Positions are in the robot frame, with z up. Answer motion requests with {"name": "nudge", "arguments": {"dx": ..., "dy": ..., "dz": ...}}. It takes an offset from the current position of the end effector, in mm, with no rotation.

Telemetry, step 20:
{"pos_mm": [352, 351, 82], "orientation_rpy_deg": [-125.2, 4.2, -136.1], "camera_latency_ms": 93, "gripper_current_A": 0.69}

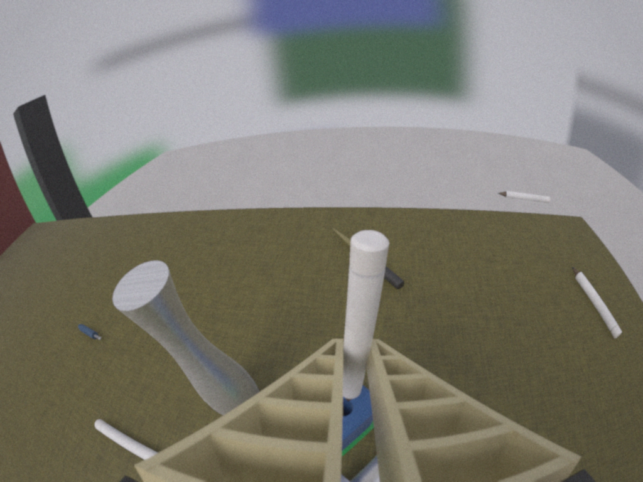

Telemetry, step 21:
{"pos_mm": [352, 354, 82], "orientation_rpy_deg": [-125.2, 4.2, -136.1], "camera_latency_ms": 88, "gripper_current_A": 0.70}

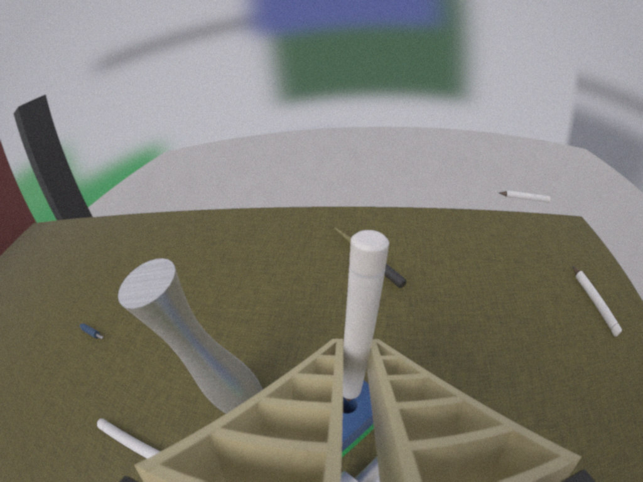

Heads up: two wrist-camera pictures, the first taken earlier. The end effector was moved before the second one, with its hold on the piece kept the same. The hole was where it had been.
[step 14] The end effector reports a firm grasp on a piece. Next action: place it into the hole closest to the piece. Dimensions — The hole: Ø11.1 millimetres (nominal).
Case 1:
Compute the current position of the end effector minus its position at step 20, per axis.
[0, 3, 0]
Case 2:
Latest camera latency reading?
88 ms
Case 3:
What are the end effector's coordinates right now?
[352, 354, 82]
